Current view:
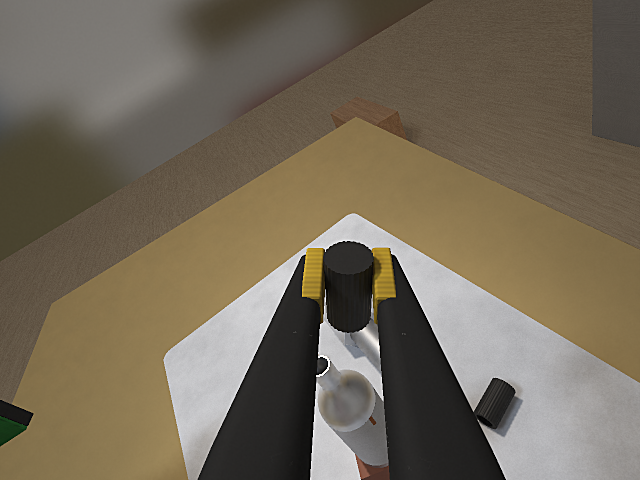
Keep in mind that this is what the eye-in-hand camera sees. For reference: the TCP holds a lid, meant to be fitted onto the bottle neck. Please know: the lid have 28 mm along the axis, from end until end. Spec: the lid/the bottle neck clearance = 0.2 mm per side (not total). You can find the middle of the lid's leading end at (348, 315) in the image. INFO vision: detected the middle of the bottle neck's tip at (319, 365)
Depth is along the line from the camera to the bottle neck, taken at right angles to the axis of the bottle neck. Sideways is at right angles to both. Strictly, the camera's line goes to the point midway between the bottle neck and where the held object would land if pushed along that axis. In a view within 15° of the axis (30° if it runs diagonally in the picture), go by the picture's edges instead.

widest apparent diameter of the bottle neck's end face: 24 px
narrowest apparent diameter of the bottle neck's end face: 19 px
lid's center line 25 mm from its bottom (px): (348, 263)
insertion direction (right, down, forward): [0.41, 0.71, 0.57]
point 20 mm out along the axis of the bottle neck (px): (298, 340)
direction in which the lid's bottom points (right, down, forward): [0.05, 0.77, 0.63]
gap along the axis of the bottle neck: 0.0320 m
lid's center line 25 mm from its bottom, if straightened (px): (319, 268)
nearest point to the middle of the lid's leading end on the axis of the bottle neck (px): (285, 323)
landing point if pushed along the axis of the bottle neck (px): (377, 361)
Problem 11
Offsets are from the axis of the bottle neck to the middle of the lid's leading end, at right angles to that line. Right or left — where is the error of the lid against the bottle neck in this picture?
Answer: Right
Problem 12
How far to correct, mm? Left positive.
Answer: 20.8 mm
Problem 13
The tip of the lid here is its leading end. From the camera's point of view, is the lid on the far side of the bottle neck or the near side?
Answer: The near side
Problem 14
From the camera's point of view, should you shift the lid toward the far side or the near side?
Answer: The far side
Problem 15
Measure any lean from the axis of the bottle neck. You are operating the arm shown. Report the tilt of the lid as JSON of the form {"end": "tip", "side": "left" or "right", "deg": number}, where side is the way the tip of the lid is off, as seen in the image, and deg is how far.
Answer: {"end": "tip", "side": "left", "deg": 19}
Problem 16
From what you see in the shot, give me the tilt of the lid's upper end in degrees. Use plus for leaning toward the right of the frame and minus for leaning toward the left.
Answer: 19°
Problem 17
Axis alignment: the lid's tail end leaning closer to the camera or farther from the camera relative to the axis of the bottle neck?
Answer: closer
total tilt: 21°
